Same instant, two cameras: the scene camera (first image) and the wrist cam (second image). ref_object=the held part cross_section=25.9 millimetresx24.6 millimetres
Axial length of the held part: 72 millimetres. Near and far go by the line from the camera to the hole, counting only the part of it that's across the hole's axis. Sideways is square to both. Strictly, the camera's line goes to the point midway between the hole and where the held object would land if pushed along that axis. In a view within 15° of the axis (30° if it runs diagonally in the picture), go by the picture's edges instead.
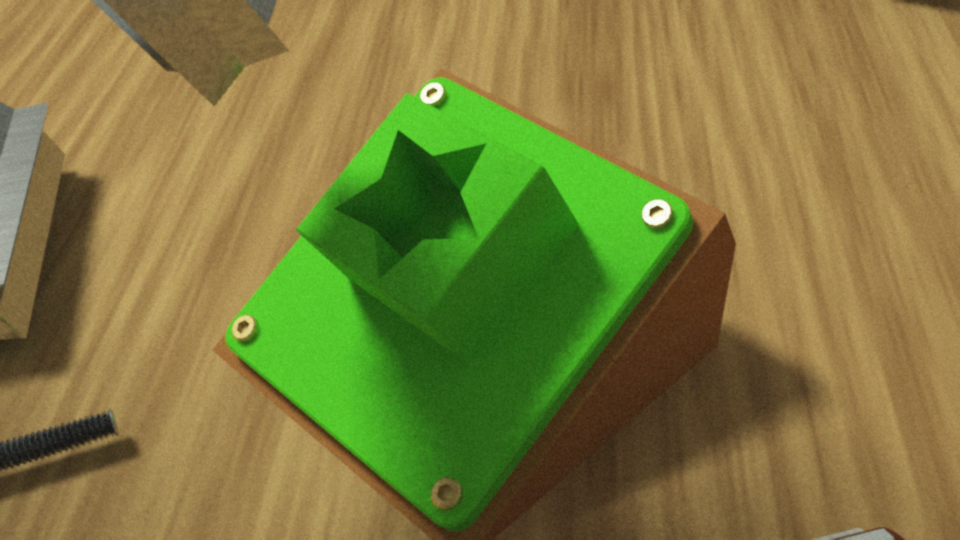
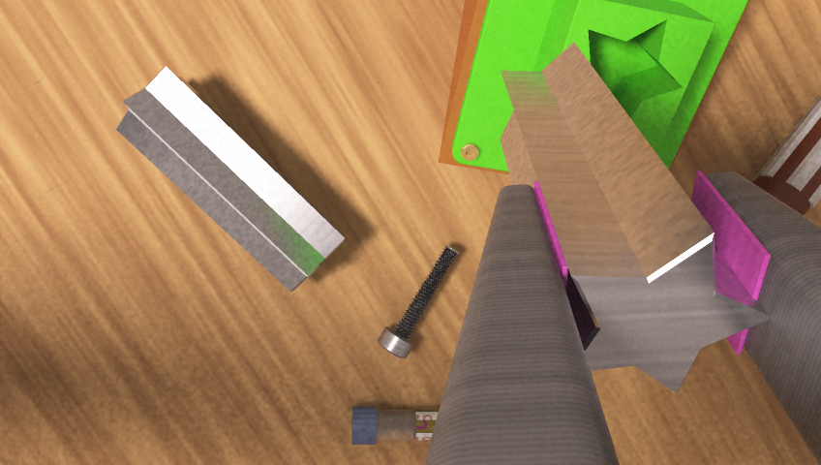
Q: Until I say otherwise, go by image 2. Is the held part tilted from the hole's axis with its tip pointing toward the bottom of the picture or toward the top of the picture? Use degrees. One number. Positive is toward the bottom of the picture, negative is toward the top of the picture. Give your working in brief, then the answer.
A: Tip at (550, 101)
50 mm back along its center line: (610, 224)
If it were straight, that would be at (616, 223)
The difference has a component of 1.0 px toward the bottom of the picture
At about 5.72 px/mm, that's 1.0 / 5.72 = 0.2 mm
Its rear end leans asin(0.2 / 50) = 0° that way
So: 0
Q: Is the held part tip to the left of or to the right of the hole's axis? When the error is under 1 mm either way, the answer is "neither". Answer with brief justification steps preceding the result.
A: Tip at (550, 101), hole at (623, 76)
Gap along the axis ≈ 32.1 mm
Pushed straight in, it lands at (525, 56)
Its miss has a component of 101.4 px to the left
Scale that way ≈ 3.75 px/mm
Offset = 101.4 / 3.75 = 27.0 mm
So: left
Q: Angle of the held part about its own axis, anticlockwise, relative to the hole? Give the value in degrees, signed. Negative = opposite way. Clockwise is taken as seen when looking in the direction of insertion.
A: +15
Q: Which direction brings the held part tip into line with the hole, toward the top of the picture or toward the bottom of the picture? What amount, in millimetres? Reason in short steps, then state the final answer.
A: Tip at (550, 101), hole at (623, 76)
Gap along the axis ≈ 32.1 mm
Pushed straight in, it lands at (525, 56)
Its miss has a component of 20.3 px toward the top of the picture
Scale that way ≈ 3.75 px/mm
Offset = 20.3 / 3.75 = 5.4 mm
So: 5.4 mm down
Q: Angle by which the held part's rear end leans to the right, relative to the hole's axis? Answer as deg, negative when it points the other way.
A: -1
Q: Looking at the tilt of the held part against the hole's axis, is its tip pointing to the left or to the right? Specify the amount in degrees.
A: 1° right
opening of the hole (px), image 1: (414, 198)
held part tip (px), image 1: (233, 43)
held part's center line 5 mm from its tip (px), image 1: (216, 25)
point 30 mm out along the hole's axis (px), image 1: (338, 109)
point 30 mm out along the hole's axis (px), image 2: (663, 120)
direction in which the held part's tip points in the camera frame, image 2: [0.01, -0.55, 0.83]
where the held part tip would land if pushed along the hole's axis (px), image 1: (321, 140)
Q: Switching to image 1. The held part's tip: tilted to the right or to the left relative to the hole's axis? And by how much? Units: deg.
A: 1° right
